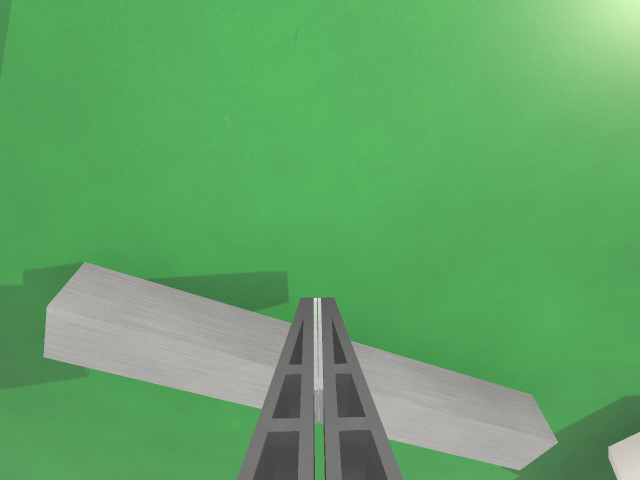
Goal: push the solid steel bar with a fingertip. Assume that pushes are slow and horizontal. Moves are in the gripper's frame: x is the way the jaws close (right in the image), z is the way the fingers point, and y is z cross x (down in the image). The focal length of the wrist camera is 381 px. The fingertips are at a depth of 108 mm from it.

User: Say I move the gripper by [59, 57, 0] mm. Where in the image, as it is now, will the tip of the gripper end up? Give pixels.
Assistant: [479, 427]

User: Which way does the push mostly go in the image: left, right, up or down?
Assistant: right

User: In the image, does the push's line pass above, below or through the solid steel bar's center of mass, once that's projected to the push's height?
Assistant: Above it

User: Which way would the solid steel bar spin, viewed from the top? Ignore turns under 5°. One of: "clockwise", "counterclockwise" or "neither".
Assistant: clockwise

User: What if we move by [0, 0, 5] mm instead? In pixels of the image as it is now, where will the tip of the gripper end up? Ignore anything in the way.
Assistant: [317, 302]
